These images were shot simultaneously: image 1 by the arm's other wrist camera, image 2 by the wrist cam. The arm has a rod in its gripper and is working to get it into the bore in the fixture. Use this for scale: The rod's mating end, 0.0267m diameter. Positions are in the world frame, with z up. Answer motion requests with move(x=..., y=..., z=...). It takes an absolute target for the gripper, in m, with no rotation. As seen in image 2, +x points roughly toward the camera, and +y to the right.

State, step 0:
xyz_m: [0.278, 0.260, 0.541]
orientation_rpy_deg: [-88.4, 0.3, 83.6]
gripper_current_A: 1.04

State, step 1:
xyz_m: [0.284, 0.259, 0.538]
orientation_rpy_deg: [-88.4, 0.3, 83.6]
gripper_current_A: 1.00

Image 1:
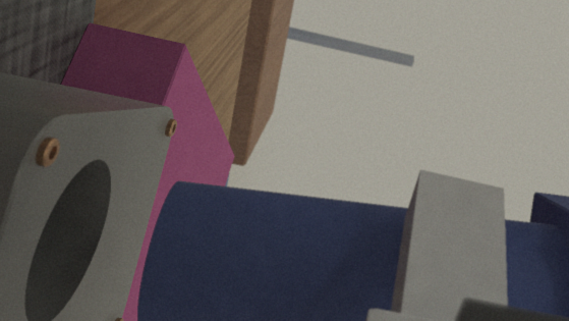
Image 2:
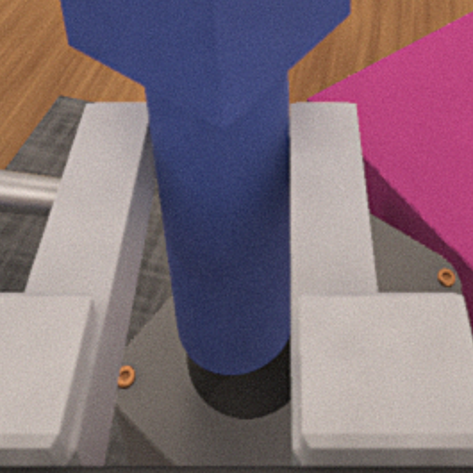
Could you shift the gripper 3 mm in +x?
move(x=0.287, y=0.259, z=0.538)

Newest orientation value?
[-88.4, 0.3, 83.6]

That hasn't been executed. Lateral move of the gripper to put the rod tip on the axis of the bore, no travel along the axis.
move(x=0.283, y=0.262, z=0.538)
